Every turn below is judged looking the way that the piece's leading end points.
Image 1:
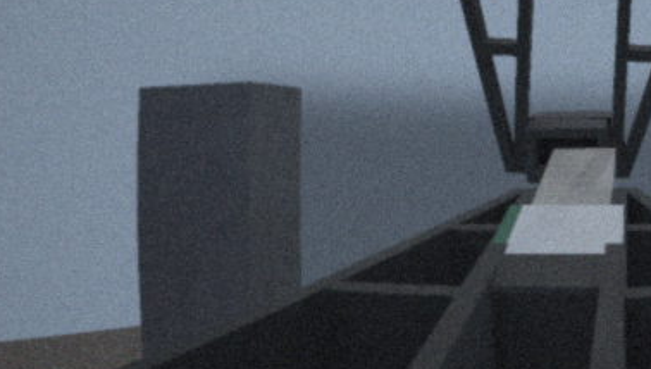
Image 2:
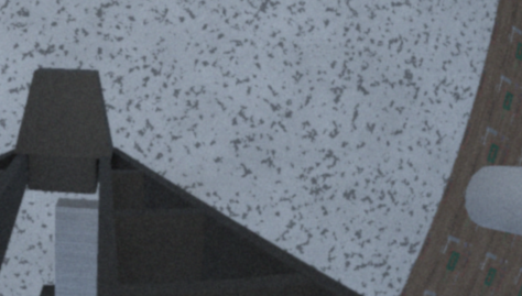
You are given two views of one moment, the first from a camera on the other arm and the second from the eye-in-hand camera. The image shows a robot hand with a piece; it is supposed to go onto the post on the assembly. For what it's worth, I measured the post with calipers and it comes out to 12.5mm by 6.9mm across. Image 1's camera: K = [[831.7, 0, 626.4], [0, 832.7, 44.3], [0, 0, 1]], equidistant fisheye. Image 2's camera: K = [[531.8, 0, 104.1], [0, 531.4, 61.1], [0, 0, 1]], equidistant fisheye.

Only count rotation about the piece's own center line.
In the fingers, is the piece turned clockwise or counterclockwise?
clockwise
